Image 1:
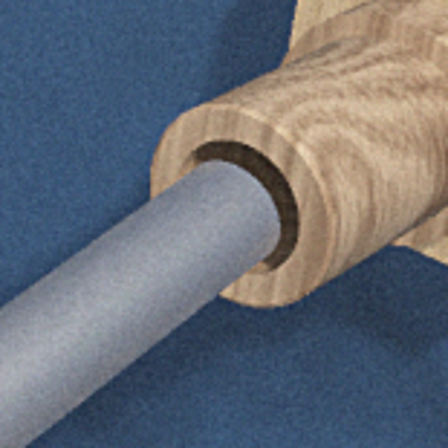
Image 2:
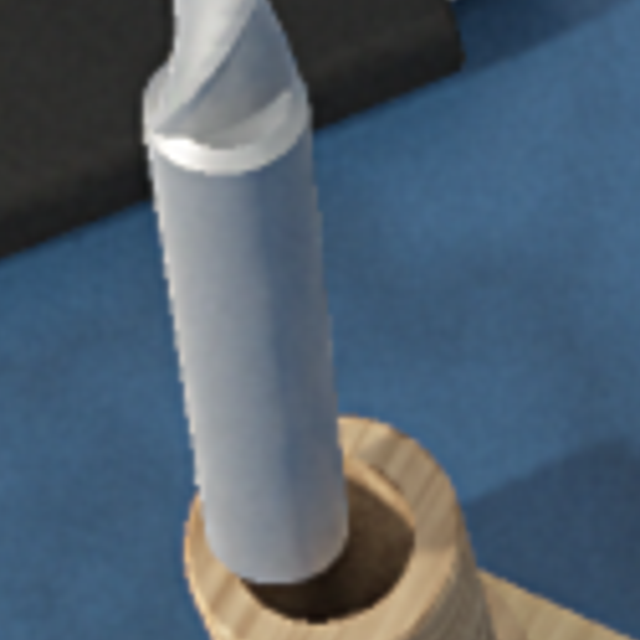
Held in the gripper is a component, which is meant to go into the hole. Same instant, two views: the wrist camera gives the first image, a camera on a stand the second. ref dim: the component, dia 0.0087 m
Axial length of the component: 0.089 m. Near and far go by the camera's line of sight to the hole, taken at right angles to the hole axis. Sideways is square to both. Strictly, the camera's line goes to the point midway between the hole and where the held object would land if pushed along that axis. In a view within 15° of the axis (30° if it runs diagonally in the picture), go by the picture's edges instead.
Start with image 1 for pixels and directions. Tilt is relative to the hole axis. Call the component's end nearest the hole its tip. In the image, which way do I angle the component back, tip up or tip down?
Tip down
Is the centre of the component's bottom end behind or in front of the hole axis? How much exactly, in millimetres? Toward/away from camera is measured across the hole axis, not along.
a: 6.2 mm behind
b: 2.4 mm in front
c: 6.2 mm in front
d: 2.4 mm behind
b
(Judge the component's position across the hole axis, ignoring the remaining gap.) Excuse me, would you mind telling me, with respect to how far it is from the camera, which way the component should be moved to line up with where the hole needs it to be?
Farther from the camera
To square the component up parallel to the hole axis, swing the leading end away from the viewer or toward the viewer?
away
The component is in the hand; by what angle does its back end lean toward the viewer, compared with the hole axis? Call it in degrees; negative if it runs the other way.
-8
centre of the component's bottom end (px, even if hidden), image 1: (238, 205)
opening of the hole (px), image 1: (236, 207)
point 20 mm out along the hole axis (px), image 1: (92, 285)
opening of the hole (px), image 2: (322, 538)
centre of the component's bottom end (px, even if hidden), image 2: (278, 531)
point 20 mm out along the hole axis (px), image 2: (267, 382)
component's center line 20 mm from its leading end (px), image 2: (253, 330)
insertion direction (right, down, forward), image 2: [0.04, 0.31, 0.95]
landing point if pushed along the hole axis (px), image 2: (285, 552)
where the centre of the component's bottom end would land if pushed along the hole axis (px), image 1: (257, 195)
